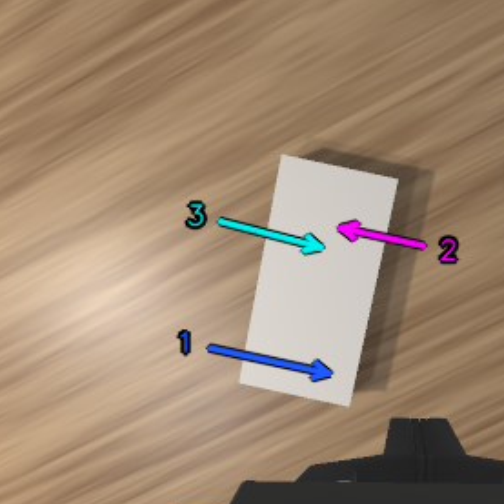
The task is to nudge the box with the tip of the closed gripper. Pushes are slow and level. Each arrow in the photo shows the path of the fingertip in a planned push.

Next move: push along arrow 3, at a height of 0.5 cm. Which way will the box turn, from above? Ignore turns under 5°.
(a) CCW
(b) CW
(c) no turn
b
